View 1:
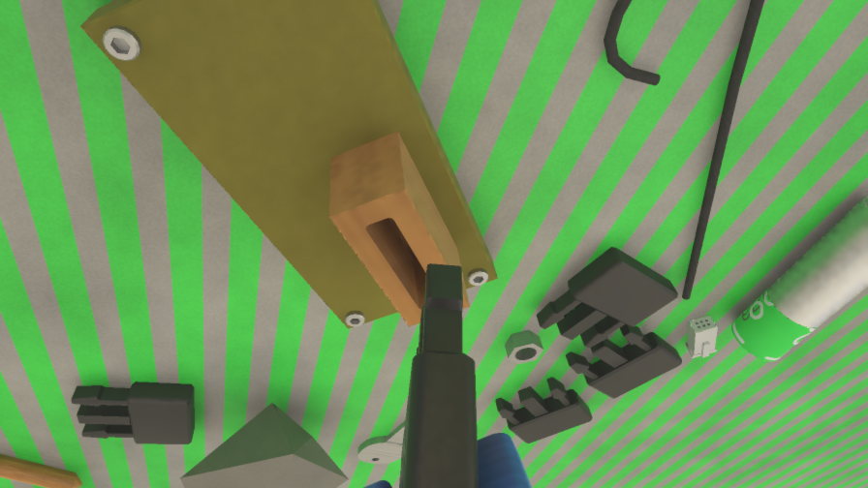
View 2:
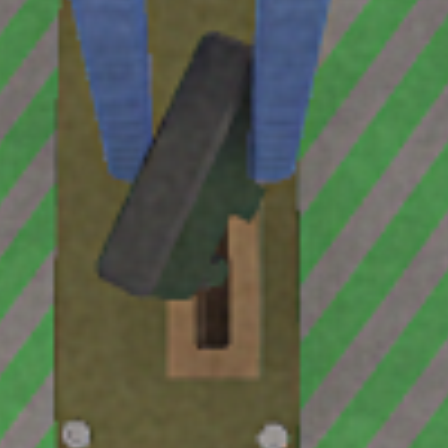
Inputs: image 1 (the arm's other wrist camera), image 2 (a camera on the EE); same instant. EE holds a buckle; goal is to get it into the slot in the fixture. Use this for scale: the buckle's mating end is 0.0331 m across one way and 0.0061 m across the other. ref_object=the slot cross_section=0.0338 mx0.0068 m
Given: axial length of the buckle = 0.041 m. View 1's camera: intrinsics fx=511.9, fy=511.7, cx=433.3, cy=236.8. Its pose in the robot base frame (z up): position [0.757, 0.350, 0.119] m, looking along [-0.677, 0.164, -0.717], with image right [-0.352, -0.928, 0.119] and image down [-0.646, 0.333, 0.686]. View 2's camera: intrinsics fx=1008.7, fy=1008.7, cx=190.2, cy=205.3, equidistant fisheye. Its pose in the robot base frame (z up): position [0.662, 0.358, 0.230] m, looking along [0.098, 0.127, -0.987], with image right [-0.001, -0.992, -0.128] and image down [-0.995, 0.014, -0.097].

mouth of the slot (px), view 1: (407, 267)
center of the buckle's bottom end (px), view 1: (436, 315)
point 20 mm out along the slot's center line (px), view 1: (414, 335)
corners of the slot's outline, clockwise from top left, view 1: (363, 226), (391, 216), (443, 302), (420, 310)
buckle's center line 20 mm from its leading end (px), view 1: (433, 413)
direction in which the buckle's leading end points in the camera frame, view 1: [0.03, -0.72, 0.70]
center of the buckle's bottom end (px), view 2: (244, 199)
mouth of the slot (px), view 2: (212, 263)
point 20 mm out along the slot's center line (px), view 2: (200, 258)
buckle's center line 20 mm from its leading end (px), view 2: (214, 183)
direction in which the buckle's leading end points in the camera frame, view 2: [0.28, 0.11, 0.95]
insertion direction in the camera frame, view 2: [0.13, 0.10, 0.99]
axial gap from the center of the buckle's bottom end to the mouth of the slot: 24 mm
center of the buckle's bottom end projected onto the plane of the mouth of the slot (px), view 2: (253, 212)
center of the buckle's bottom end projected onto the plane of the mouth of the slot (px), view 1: (423, 229)
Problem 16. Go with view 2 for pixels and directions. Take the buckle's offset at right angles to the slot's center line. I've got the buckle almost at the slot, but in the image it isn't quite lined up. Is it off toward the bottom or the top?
top
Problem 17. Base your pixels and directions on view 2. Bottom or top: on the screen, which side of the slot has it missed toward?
top
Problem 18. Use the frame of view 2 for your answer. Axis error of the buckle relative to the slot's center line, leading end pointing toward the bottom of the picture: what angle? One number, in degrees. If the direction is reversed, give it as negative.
1
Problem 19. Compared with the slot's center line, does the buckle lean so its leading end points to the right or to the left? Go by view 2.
right
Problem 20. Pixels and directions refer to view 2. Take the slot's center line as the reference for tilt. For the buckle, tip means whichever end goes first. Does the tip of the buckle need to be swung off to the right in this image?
No.
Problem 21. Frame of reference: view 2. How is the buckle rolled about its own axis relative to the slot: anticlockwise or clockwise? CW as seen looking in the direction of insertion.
clockwise
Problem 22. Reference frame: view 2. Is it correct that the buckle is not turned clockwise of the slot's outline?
No
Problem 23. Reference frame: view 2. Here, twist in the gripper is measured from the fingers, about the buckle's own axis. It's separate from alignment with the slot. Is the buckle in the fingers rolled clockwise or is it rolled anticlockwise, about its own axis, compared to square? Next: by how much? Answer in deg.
26° clockwise
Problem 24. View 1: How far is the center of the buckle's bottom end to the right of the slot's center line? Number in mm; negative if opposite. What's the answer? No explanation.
5
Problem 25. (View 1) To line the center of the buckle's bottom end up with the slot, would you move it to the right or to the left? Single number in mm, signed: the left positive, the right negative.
5
